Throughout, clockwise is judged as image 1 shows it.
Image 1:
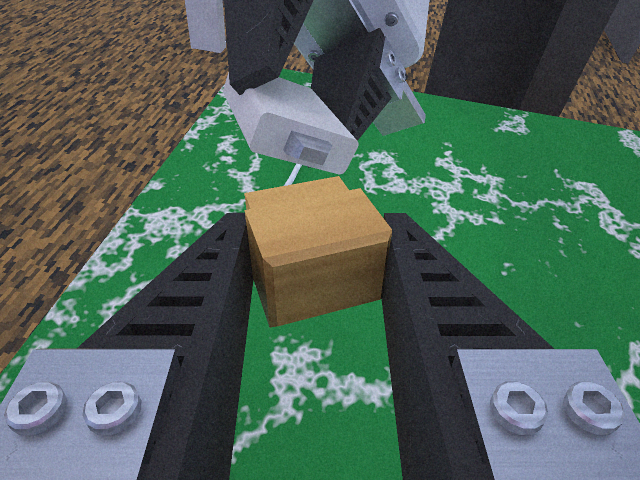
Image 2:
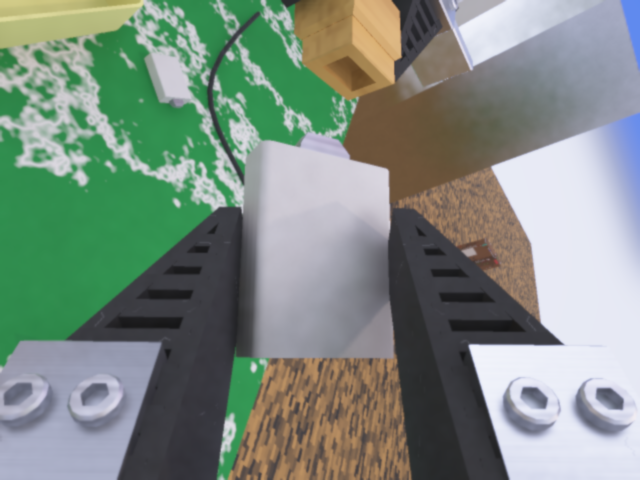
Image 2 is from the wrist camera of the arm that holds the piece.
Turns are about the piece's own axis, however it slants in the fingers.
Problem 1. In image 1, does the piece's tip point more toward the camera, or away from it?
toward

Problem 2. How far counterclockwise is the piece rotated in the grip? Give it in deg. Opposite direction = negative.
+28.5

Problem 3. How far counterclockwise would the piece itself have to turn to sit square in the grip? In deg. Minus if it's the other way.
-28.5
